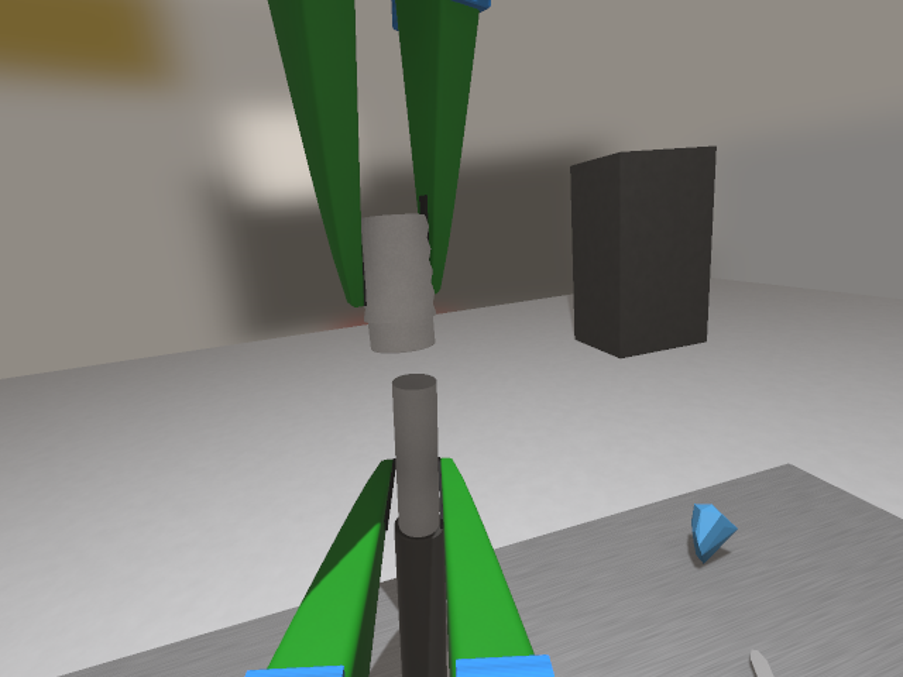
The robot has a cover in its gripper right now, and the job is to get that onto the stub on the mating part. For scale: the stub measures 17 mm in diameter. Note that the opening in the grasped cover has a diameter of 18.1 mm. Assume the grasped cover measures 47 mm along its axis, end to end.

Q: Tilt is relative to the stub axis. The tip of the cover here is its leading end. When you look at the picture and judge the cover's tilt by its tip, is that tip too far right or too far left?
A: The tip is too far right.
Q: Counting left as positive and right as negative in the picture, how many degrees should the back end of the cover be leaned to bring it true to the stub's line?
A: -4°
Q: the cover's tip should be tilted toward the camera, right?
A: no
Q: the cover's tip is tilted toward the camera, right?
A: yes
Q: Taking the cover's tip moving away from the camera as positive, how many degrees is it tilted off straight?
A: -5°
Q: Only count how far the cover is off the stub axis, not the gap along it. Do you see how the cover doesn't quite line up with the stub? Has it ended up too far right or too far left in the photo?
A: It's ended up too far left.
